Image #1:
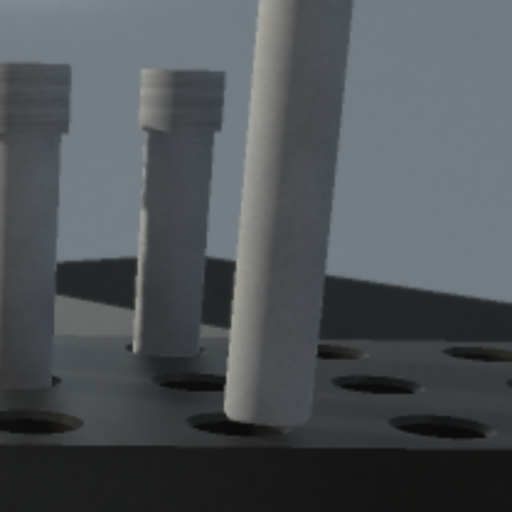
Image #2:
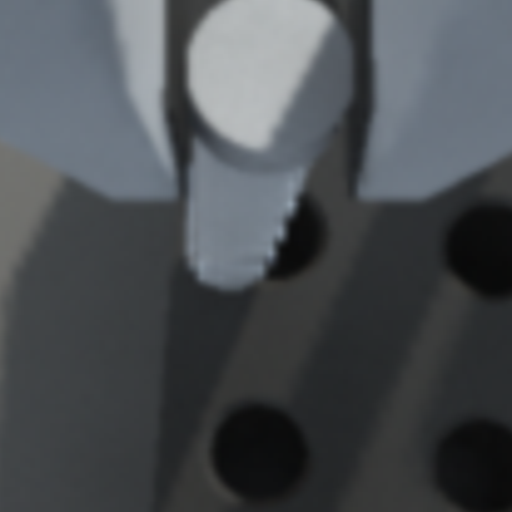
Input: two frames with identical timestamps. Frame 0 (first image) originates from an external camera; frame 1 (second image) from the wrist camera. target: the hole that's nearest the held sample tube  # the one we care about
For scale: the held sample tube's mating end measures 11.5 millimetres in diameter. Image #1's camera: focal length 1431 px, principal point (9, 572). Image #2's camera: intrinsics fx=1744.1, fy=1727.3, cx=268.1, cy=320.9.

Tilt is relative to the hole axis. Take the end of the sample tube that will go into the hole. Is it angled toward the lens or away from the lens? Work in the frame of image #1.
Toward the lens

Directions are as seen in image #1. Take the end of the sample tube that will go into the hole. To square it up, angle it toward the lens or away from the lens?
Away from the lens

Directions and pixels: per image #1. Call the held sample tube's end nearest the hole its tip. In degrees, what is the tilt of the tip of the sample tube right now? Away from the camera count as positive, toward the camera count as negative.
-4°

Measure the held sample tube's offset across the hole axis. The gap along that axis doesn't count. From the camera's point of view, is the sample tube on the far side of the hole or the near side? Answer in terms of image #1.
The near side

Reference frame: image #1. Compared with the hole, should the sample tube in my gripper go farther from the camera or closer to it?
It should go farther from the camera.

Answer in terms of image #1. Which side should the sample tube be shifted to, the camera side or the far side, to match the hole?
The far side, 4.7 mm.

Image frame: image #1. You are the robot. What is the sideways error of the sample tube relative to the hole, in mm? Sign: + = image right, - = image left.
+3.7 mm

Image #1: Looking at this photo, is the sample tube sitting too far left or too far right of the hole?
It's sitting too far right.
